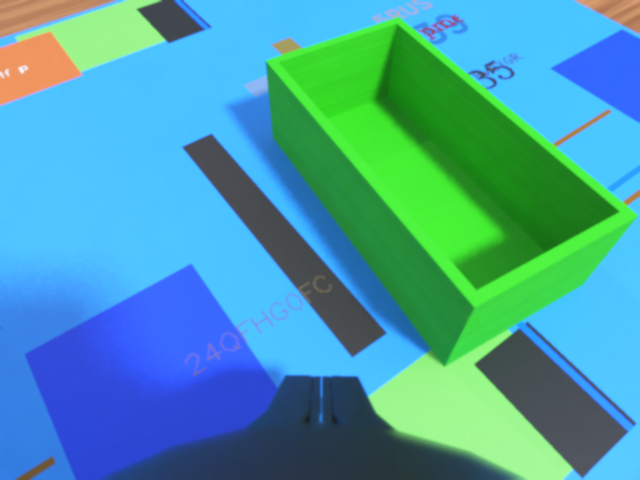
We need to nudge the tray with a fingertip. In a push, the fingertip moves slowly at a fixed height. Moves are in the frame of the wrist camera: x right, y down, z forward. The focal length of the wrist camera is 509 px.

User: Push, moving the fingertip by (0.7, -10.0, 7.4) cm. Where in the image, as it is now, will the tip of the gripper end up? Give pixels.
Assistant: (337, 107)

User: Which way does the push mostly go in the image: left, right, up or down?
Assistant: up

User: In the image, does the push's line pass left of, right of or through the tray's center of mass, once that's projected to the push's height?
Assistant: Left of it

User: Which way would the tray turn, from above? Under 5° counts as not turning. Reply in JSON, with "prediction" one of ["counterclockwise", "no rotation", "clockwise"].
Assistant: {"prediction": "clockwise"}
